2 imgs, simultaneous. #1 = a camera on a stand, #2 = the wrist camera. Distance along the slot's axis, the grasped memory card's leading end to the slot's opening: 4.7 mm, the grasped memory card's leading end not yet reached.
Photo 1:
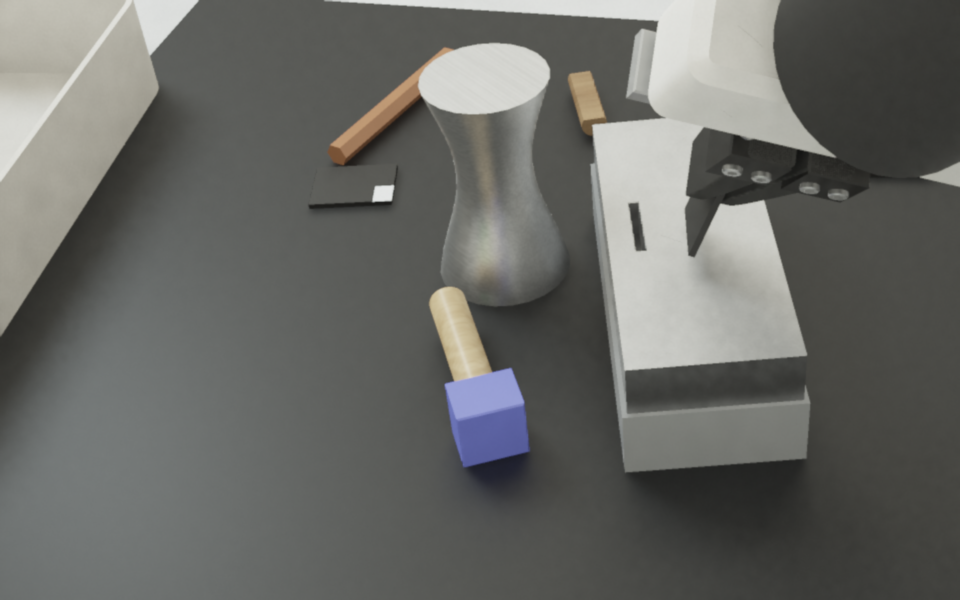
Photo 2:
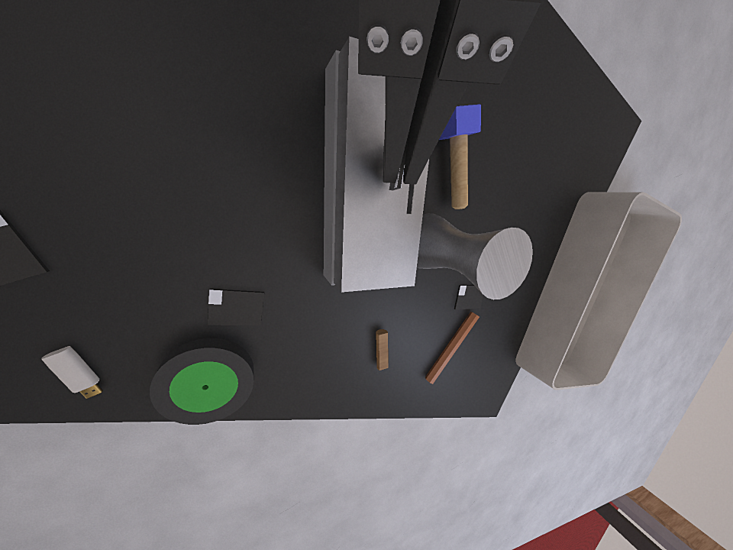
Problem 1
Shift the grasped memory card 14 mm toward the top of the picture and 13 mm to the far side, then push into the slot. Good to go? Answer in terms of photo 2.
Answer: No. That move goes the wrong way. Swing the grasped memory card's back end 3° toward the bottom of the picture and 21° to the far side, pivoting on its leading end. Roll it 5° counterclockwise, as seen from its back end. Shift the grasped memory card 14 mm toward the bottom of the picture and 13 mm to the far side. Then slide it straight in.

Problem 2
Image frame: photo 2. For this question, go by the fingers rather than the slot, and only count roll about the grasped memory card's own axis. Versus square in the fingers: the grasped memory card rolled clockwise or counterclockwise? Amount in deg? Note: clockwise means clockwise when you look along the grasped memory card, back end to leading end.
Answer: 5° clockwise
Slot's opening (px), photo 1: [637, 225]
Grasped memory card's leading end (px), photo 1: [689, 233]
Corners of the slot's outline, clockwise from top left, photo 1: [628, 202], [638, 201], [646, 250], [635, 251]
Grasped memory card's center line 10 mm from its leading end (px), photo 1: [701, 207]
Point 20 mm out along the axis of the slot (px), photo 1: [635, 173]
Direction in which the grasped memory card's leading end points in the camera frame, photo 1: [-0.27, 0.73, 0.63]
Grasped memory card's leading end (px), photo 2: [394, 166]
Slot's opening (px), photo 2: [411, 191]
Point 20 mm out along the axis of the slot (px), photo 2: [431, 191]
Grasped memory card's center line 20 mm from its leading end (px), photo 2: [399, 161]
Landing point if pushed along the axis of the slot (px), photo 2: [390, 167]
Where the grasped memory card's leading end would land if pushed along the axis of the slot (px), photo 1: [689, 245]
